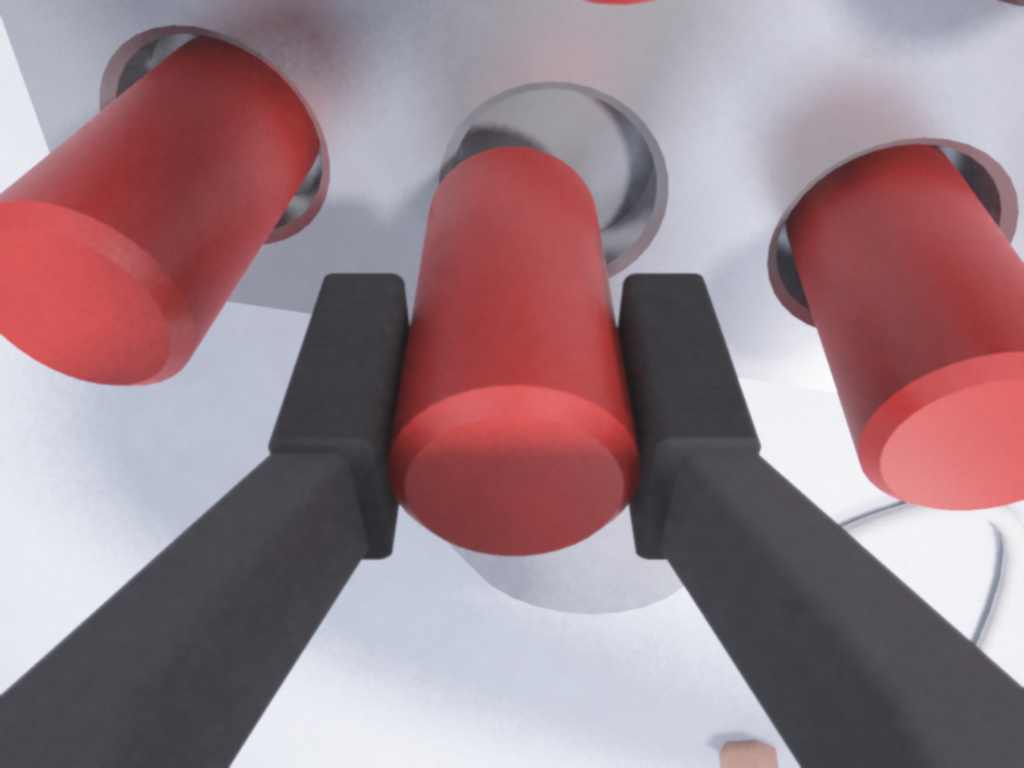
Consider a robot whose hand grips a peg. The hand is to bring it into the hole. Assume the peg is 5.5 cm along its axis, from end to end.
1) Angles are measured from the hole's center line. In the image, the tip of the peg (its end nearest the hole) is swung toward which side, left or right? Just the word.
left

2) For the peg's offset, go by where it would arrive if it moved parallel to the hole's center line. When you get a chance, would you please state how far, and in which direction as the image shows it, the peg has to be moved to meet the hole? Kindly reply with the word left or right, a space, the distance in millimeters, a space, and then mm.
right 5.5 mm

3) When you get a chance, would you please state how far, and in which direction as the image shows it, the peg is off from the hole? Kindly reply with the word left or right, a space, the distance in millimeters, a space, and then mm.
left 5.5 mm

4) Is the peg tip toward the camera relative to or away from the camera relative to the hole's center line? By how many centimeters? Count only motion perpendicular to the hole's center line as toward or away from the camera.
0.44 cm away

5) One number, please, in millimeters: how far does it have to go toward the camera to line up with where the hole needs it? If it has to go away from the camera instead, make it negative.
+4.4 mm

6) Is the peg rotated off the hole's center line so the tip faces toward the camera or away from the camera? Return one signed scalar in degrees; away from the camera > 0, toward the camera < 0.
1.9
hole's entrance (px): x=552, y=197
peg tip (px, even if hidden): x=512, y=221
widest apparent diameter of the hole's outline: 208 px
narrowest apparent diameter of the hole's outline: 187 px
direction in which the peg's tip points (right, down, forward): [0.00, -0.68, 0.74]
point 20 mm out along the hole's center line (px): x=543, y=271
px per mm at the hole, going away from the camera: 5.9
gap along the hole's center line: 0.13 cm
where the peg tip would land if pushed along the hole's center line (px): x=513, y=216
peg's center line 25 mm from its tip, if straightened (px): x=494, y=319
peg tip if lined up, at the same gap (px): x=551, y=201
